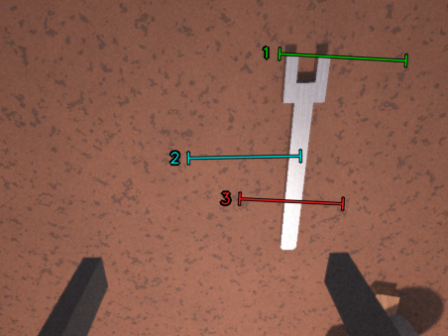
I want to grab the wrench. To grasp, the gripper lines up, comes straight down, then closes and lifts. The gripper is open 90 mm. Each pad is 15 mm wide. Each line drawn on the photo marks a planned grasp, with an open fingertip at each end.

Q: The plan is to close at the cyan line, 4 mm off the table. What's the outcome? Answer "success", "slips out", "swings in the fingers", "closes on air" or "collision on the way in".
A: collision on the way in
